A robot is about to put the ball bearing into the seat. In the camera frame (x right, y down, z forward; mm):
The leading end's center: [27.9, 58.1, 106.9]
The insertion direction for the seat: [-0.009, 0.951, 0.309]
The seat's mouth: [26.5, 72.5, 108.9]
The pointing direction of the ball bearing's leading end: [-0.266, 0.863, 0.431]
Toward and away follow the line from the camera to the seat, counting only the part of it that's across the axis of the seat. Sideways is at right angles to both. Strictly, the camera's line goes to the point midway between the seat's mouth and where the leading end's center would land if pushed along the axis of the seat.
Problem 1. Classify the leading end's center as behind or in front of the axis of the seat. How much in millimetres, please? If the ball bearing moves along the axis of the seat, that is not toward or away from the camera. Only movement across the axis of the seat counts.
behind, 2.9 mm

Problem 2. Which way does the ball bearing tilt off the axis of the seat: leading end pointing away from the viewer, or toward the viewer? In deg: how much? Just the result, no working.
away, 3°

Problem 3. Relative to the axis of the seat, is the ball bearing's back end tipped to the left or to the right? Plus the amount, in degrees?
right, 17°
